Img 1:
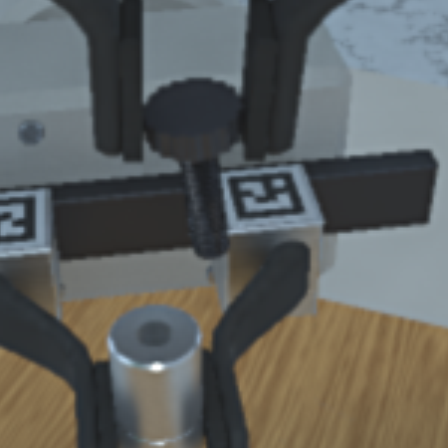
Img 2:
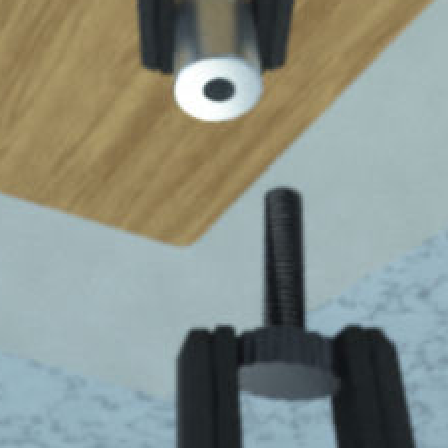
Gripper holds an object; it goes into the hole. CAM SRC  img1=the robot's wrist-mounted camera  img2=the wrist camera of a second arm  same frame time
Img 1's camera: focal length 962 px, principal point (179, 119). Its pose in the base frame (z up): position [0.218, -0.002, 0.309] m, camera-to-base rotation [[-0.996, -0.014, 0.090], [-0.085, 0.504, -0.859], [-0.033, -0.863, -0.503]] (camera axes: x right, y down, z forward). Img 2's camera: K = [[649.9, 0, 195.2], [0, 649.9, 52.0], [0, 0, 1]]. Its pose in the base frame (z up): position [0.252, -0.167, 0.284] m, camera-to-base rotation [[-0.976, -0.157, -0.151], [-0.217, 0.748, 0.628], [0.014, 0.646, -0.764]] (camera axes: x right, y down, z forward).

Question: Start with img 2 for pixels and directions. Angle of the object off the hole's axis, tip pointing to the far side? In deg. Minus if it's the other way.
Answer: -5
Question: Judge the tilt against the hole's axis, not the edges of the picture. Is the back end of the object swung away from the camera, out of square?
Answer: Yes
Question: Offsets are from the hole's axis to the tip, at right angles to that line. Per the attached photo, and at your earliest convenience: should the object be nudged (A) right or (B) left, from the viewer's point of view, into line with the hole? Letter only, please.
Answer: B
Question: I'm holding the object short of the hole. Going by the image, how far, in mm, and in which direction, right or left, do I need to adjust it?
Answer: 7.3 mm, left
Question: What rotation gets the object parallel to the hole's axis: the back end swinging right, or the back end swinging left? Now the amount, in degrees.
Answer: Right, 7°
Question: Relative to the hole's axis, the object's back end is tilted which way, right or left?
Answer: Left
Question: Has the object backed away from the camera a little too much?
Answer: Yes
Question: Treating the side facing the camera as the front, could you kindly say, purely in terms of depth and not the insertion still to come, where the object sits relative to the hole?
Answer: Behind it
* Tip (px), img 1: (211, 247)
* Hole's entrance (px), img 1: (154, 333)
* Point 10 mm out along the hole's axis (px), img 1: (151, 278)
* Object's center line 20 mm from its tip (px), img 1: (194, 125)
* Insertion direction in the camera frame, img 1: [0.03, 0.86, 0.50]
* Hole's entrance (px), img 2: (218, 90)
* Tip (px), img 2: (283, 196)
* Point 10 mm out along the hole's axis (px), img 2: (221, 141)
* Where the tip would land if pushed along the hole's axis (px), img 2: (269, 105)
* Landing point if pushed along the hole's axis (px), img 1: (213, 343)
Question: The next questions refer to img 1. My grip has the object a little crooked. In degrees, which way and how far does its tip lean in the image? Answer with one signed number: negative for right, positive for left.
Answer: -5°
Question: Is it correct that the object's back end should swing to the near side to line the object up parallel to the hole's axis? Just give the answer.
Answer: No
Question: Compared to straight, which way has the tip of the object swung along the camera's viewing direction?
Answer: Away from the camera
